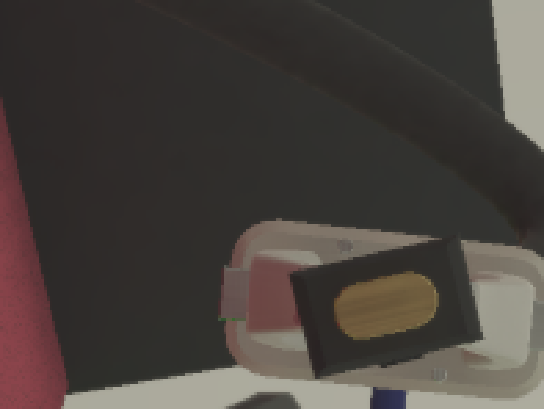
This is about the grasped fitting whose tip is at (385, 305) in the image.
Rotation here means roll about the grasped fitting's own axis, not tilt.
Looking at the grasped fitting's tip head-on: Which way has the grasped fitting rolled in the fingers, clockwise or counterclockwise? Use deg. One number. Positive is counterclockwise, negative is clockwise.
19
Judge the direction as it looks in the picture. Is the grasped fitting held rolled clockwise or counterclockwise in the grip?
Counterclockwise
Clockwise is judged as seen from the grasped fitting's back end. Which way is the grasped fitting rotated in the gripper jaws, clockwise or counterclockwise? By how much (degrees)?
Clockwise, 19 deg
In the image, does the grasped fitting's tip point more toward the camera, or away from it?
Toward
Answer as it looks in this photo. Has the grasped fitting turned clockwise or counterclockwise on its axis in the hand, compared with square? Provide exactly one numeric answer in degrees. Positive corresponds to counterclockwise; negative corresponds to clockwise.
19
